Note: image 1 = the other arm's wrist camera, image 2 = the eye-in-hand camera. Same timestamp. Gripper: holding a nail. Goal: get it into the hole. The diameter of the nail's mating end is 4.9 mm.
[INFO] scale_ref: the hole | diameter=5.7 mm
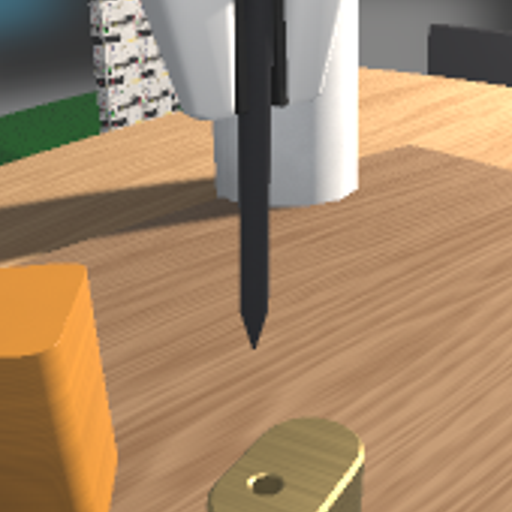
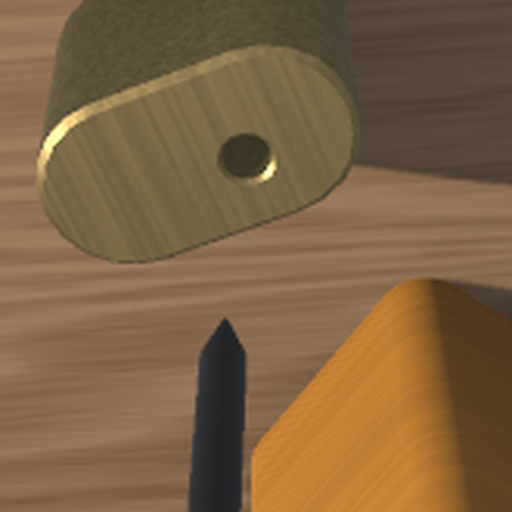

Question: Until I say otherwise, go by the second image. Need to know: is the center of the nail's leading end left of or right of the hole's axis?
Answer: left

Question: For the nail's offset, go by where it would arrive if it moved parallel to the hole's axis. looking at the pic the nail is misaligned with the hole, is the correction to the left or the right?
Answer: to the right

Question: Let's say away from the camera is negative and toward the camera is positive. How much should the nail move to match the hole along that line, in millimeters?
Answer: +5 mm

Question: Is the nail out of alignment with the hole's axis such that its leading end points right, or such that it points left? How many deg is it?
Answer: right, 2 degrees

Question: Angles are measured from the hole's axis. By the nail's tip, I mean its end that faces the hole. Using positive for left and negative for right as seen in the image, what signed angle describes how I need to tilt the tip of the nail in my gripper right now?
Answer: 2°

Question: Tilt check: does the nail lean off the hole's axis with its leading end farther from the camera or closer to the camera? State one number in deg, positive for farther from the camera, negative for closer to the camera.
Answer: +1

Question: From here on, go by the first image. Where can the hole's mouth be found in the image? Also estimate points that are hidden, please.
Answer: [266, 483]

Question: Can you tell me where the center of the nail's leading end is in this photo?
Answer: [253, 348]

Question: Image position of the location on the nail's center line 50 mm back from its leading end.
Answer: [255, 51]

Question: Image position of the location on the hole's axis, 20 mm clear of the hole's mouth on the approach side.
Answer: [262, 394]

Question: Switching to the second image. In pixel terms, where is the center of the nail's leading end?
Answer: [225, 321]

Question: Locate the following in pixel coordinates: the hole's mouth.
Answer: [246, 159]

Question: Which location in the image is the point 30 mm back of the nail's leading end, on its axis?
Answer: [215, 491]

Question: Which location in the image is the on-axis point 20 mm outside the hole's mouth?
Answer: [248, 248]

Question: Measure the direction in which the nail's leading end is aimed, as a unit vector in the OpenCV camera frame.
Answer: [0.02, -0.55, 0.83]

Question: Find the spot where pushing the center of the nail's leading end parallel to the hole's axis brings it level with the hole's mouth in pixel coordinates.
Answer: [225, 201]

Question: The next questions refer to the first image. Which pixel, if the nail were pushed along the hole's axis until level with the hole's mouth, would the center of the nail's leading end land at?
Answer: [259, 464]

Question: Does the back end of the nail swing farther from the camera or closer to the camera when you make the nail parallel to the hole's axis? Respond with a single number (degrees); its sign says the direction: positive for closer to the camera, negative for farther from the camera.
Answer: 0
